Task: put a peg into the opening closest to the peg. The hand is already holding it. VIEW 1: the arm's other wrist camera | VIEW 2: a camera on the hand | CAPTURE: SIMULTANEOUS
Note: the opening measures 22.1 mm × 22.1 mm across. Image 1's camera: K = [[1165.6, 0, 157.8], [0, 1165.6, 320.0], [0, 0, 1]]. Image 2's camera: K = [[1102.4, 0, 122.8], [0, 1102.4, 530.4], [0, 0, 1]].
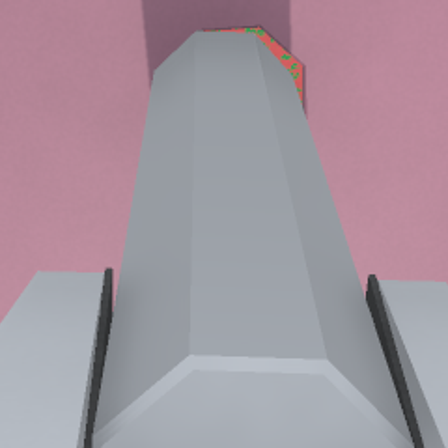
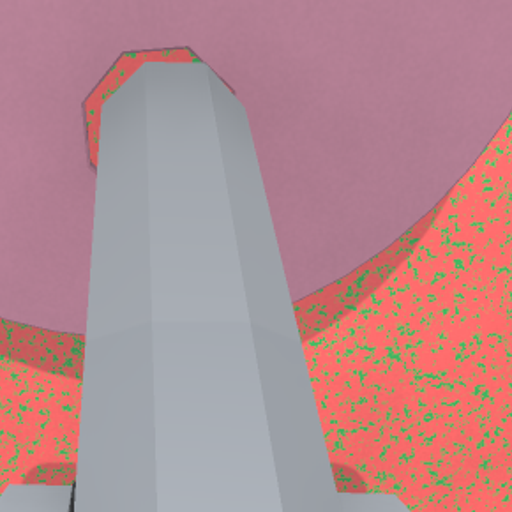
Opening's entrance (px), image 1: (232, 100)
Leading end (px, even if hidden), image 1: (221, 99)
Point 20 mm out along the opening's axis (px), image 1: (237, 144)
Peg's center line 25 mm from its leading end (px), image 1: (224, 143)
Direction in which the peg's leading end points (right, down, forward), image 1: [0.03, -0.41, 0.91]
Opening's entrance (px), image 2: (160, 130)
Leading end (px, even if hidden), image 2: (171, 134)
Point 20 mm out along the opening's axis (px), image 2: (161, 169)
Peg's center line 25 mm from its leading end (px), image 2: (177, 200)
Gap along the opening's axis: 1 mm
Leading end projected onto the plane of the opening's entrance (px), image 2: (171, 132)
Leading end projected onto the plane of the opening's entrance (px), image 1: (221, 98)
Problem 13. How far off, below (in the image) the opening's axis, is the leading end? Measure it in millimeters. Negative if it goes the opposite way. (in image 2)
0
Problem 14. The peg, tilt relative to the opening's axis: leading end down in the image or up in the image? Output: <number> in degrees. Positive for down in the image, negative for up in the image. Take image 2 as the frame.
-4
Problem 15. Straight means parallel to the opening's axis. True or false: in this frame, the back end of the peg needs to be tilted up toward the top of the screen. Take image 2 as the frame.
True
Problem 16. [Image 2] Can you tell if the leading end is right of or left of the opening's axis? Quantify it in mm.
2 mm right
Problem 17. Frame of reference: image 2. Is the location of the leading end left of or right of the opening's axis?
Right
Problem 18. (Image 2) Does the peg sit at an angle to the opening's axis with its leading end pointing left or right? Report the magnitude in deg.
0°
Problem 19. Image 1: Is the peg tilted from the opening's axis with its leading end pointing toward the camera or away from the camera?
Away
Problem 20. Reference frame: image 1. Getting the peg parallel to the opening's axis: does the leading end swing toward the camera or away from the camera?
Toward
